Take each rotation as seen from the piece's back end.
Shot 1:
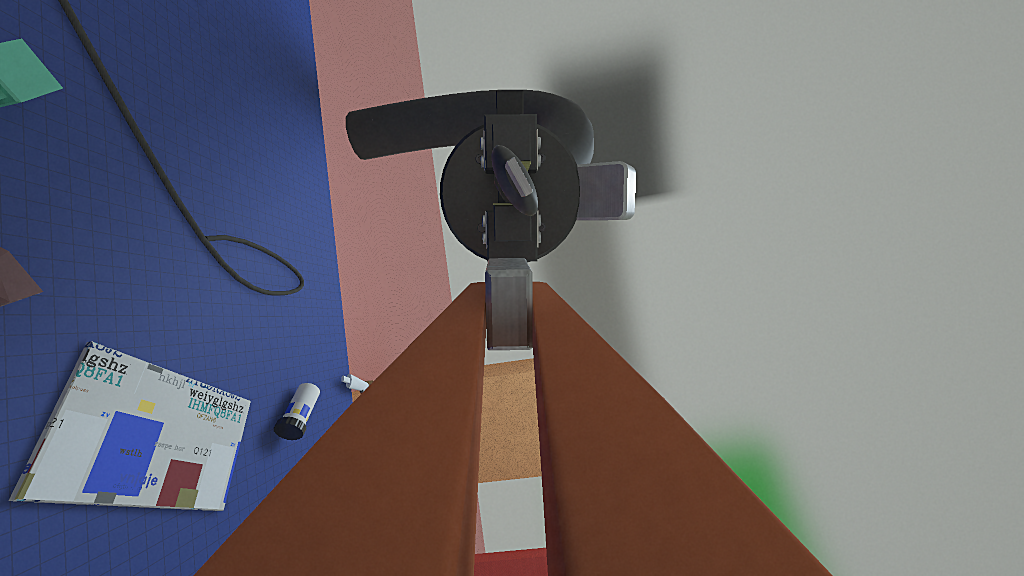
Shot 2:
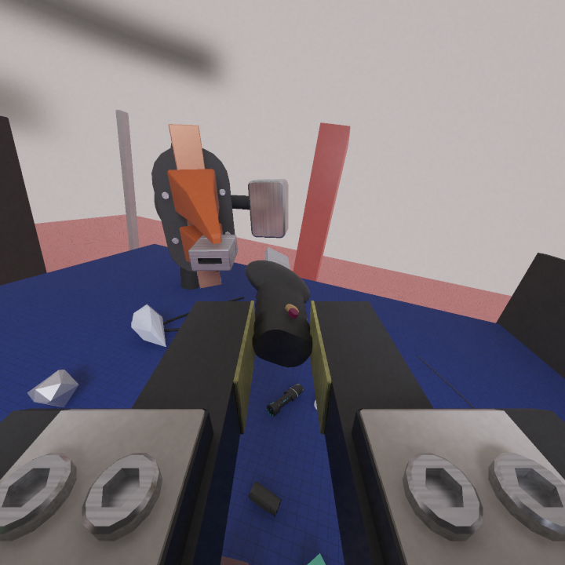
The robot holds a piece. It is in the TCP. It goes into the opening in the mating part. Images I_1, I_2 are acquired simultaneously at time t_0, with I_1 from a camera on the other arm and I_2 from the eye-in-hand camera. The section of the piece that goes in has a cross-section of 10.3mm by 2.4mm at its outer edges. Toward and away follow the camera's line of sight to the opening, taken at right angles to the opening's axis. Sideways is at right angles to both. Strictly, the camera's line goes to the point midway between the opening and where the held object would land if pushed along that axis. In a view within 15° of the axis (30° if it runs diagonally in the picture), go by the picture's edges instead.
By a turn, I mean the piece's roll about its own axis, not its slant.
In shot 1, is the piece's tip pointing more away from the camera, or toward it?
toward

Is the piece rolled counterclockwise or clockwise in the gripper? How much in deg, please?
29° clockwise
